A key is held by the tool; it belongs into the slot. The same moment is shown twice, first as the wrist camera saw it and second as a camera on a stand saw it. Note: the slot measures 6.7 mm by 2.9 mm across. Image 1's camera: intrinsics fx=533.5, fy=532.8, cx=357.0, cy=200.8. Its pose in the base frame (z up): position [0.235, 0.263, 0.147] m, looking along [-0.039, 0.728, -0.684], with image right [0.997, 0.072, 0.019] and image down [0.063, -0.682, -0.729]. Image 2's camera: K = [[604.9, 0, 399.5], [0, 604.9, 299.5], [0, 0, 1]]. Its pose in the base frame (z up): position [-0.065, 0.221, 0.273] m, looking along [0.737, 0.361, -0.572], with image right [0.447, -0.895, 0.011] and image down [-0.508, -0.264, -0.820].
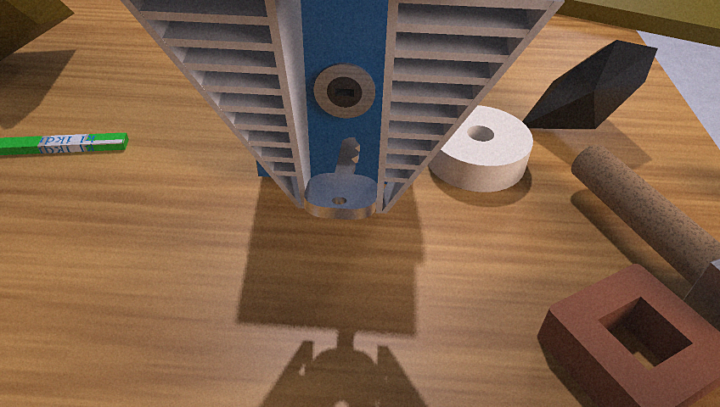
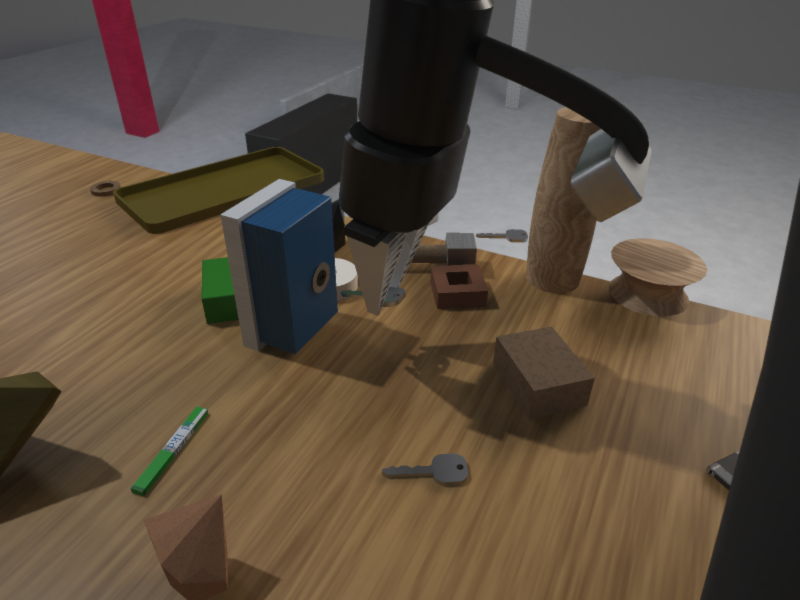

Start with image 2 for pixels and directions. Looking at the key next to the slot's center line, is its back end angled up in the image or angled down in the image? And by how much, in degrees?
10° up
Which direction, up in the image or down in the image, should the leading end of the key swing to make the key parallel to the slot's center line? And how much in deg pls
10° up
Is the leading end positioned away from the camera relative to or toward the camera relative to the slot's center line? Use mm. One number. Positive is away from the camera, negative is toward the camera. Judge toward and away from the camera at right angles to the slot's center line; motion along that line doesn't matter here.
9.5
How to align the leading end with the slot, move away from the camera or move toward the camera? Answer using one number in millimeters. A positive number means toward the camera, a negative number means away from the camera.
9.5
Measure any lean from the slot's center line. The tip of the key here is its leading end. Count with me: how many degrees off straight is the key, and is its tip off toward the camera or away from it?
8 degrees, away from the camera.
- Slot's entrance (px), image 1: [344, 92]
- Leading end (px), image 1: [352, 140]
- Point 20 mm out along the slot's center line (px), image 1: [338, 126]
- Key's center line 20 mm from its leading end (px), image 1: [346, 166]
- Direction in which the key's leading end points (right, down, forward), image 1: [0.07, -0.50, 0.86]
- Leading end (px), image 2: [341, 292]
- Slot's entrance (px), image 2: [321, 277]
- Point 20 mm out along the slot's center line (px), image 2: [346, 285]
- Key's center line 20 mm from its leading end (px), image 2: [366, 294]
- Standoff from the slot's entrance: 13.1 mm
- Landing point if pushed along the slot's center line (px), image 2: [325, 287]
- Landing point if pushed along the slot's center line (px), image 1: [355, 118]
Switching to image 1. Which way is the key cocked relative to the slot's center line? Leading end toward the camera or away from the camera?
Away
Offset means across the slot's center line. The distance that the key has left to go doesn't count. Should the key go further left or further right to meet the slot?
left
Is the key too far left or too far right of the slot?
right
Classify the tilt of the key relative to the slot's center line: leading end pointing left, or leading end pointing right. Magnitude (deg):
2° right
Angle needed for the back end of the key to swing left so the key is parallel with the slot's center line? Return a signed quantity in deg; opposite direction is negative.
-2
